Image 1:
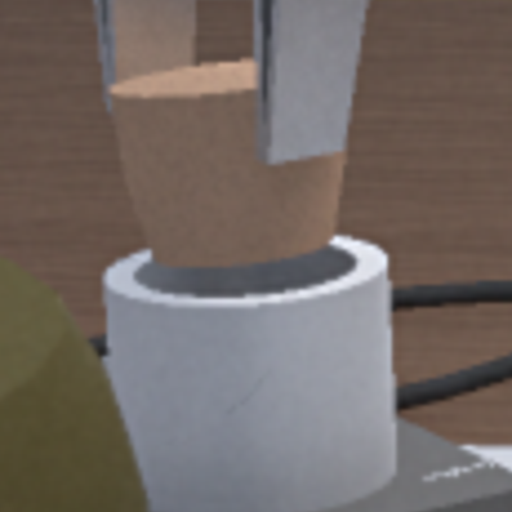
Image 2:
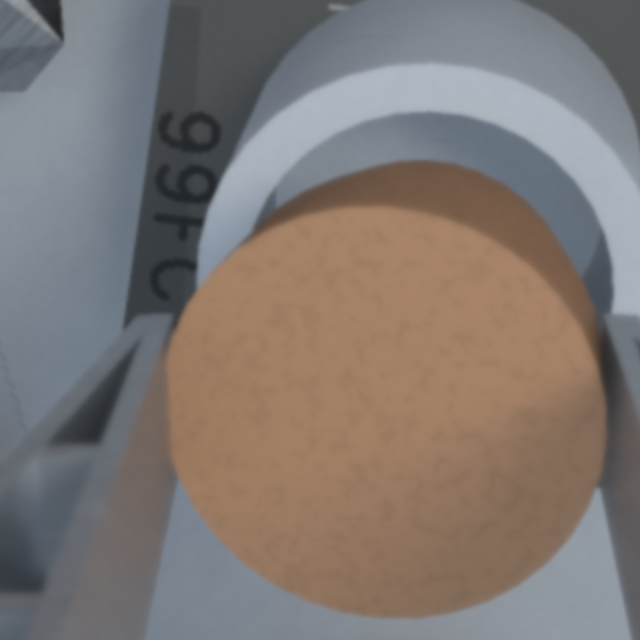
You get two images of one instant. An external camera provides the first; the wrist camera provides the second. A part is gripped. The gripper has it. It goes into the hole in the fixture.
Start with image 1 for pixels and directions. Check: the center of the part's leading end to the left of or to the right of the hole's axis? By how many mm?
0.2 mm left

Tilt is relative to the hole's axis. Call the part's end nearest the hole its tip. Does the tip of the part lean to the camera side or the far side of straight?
It leans to the camera side, by 4°.

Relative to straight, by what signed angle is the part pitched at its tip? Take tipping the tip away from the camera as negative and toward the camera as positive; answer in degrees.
+4°

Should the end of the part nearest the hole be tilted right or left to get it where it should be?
left

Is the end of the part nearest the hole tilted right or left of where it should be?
right
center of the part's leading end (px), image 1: (243, 248)
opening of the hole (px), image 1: (246, 267)
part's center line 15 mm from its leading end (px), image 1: (233, 145)
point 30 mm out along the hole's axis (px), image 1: (235, 63)
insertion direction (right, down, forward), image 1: [0.04, 0.99, 0.09]
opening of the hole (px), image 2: (427, 291)
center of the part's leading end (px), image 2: (424, 304)
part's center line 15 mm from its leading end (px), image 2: (400, 370)
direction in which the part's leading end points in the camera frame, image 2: [0.15, -0.37, 0.92]
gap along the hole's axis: 2.9 mm
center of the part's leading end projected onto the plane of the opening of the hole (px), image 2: (426, 293)
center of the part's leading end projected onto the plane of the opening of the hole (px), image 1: (244, 268)
